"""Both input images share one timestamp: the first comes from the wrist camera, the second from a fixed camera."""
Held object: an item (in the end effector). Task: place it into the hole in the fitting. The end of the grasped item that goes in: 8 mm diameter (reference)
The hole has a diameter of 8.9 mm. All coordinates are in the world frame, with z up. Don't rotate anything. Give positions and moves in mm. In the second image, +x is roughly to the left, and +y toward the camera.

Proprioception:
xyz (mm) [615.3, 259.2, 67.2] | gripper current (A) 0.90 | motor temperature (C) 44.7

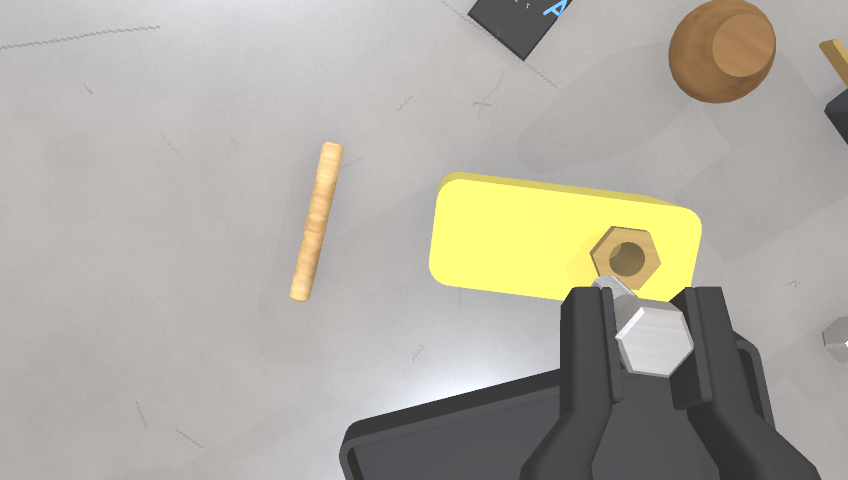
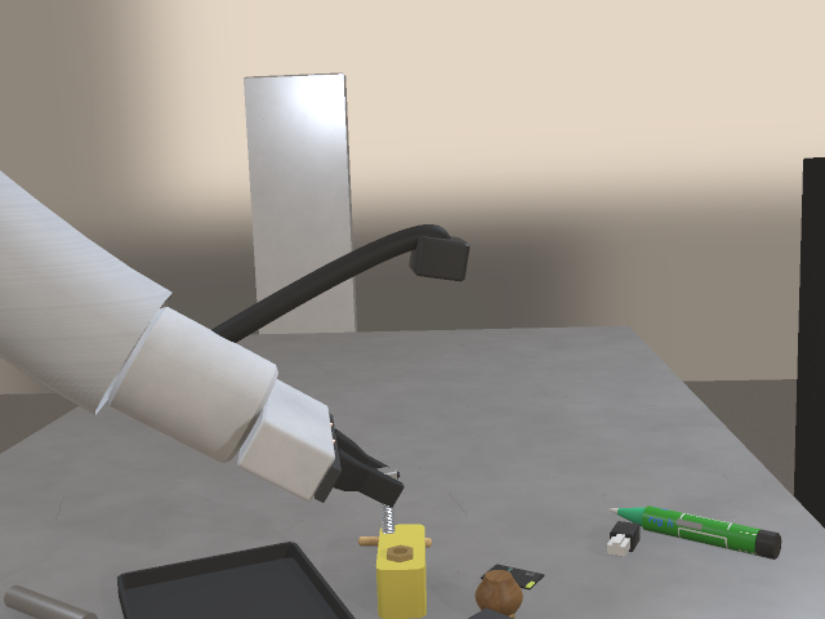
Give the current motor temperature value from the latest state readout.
44.7 C
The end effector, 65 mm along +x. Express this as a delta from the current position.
[65.0, 0.0, 0.0]
